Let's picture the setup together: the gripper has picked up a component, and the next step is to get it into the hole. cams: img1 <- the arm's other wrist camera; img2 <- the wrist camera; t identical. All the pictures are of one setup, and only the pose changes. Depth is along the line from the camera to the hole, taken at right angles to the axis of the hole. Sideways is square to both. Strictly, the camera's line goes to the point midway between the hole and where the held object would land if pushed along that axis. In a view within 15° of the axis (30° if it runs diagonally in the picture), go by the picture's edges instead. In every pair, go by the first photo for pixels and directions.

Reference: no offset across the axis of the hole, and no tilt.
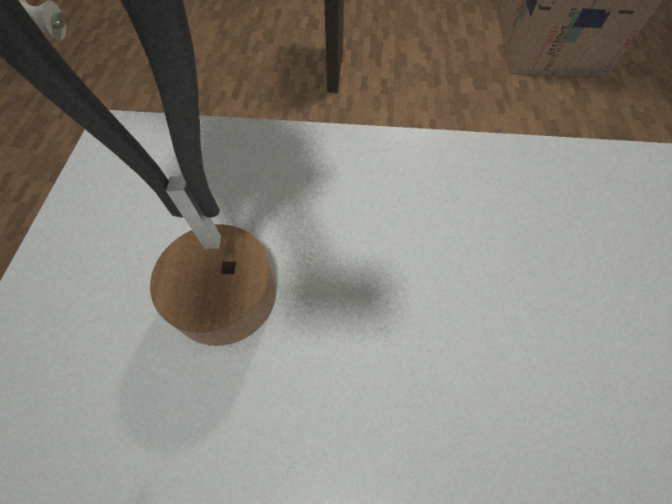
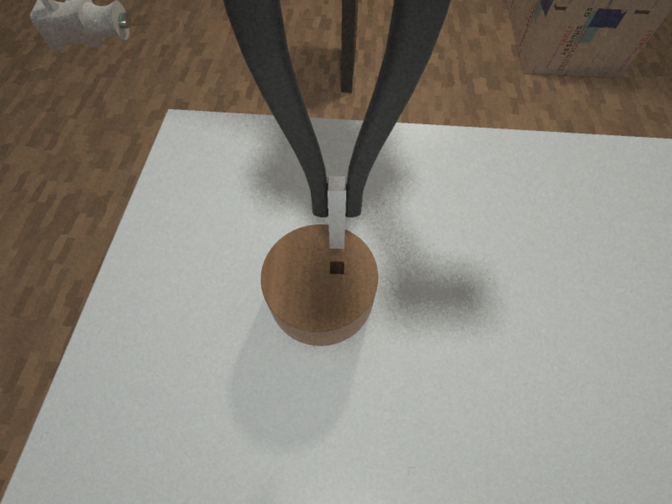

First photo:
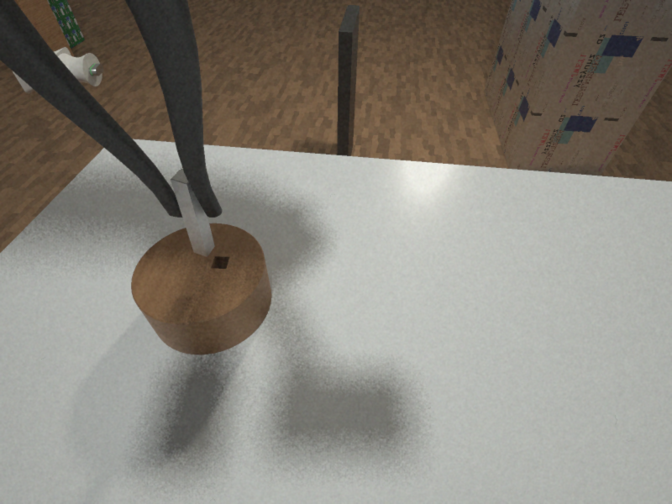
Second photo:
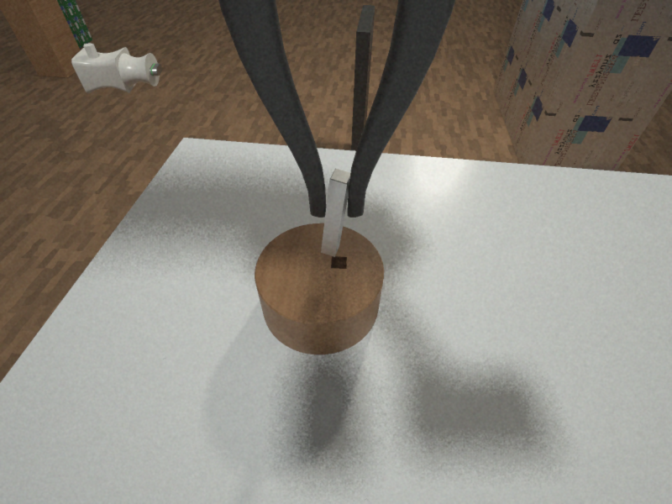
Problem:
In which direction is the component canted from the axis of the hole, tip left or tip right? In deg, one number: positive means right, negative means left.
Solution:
-3
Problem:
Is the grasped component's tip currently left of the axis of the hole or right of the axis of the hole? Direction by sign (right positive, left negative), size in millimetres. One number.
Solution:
-5.0
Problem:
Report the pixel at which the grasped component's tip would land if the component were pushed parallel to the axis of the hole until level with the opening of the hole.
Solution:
(210, 265)

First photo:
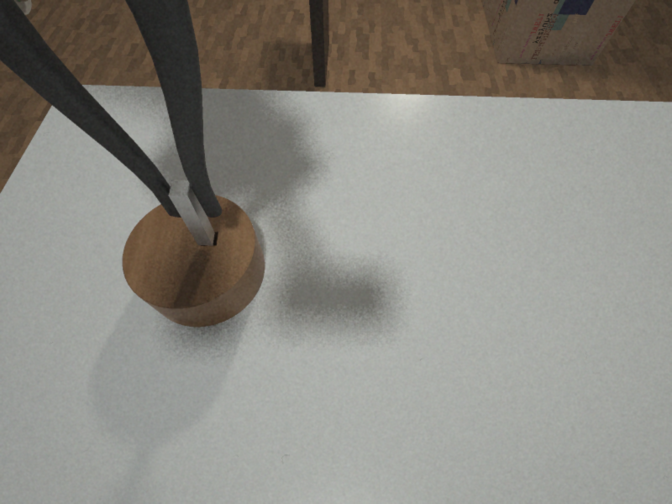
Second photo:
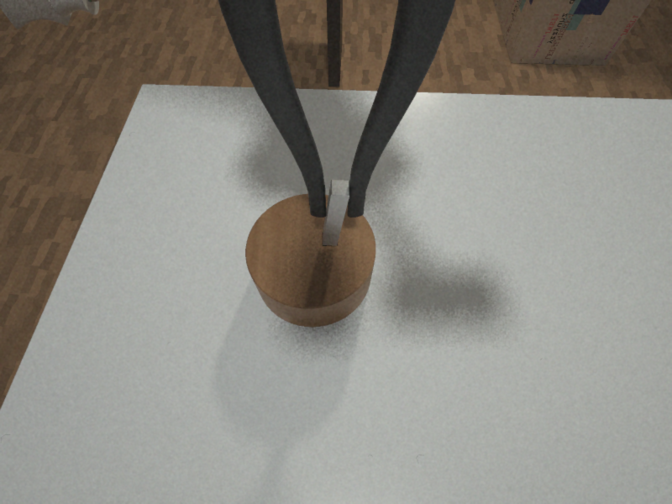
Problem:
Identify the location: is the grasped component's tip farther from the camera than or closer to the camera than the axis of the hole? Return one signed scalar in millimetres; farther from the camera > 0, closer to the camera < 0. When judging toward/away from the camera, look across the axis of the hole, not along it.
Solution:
-1.9
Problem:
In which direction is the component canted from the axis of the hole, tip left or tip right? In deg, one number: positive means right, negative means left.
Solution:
-2
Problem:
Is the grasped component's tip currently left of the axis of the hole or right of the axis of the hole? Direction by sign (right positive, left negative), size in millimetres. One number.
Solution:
-1.3
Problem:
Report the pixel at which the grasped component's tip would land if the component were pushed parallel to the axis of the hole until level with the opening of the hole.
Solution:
(208, 242)

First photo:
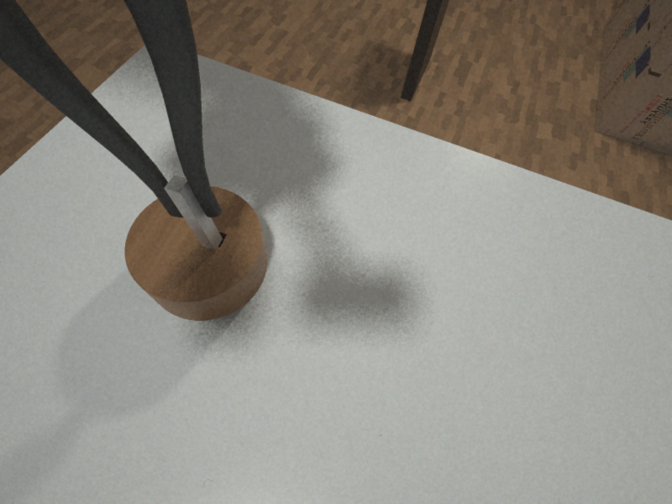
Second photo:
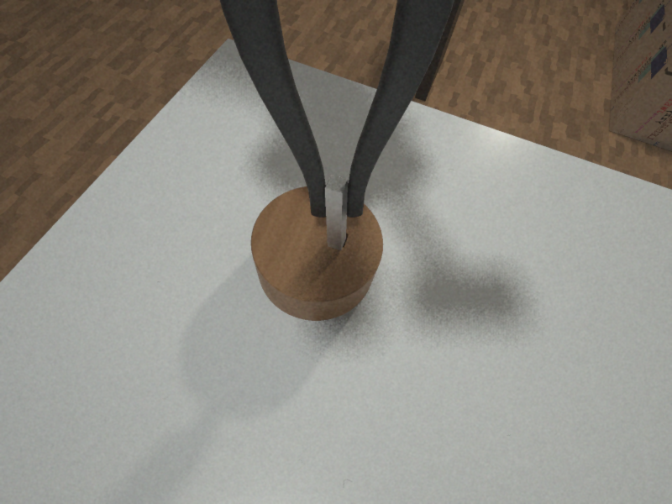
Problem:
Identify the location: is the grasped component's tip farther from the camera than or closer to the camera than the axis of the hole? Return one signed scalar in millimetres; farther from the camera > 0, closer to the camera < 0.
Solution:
-2.0
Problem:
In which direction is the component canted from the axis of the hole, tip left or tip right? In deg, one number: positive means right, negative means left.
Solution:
3
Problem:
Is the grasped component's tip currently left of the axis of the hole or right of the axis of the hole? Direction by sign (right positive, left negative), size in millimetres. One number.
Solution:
-2.2
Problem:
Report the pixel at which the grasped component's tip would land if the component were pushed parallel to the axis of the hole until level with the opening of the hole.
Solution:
(213, 243)

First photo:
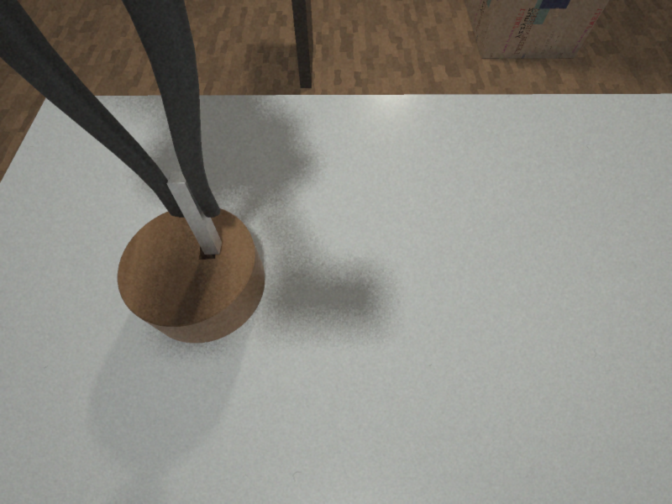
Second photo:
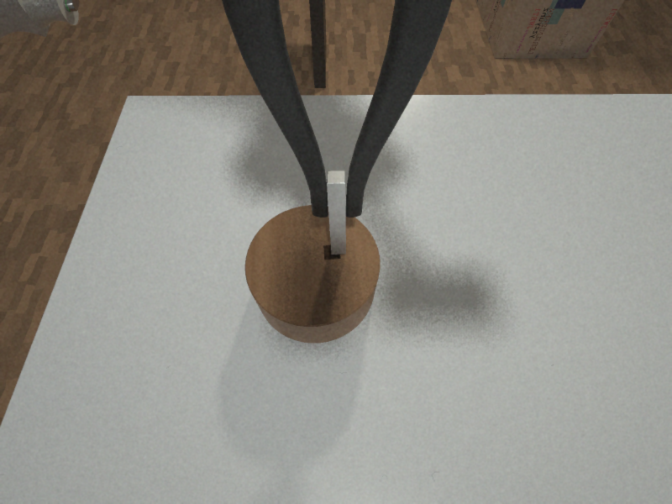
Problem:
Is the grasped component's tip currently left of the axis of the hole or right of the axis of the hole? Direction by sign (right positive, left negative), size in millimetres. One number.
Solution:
3.2
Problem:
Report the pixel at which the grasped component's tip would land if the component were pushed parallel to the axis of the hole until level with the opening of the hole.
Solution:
(214, 250)

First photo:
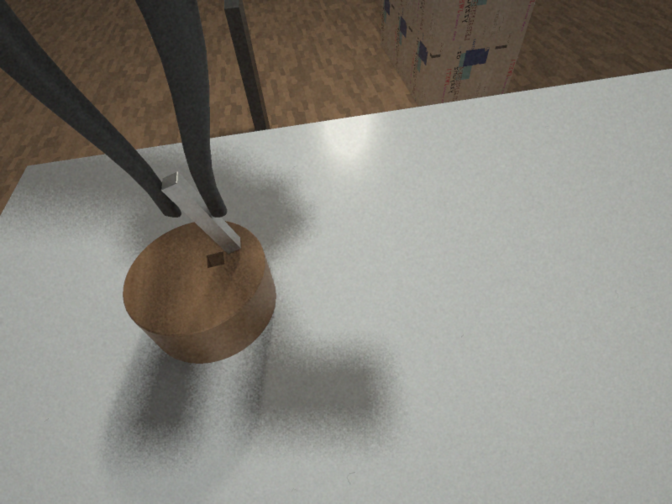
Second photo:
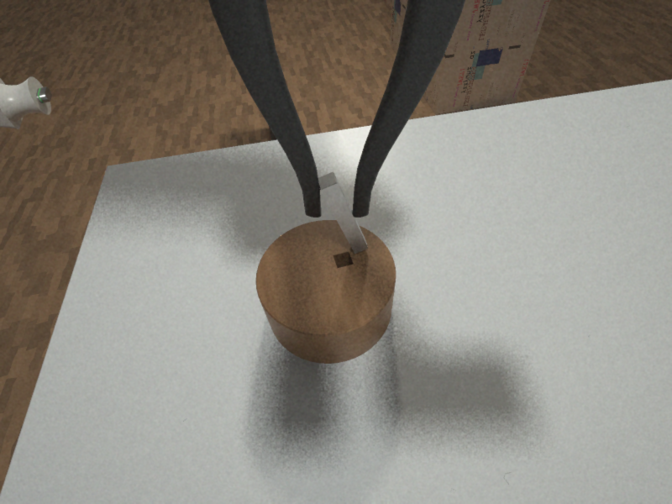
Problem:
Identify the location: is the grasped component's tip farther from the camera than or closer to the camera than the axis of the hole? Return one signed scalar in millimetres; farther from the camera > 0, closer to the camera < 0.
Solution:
2.2
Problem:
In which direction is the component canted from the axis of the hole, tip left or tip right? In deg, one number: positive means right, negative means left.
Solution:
16
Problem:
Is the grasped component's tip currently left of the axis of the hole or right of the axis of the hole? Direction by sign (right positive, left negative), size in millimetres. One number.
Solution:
10.6
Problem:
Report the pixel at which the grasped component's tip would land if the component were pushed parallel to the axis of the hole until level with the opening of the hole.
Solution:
(234, 247)
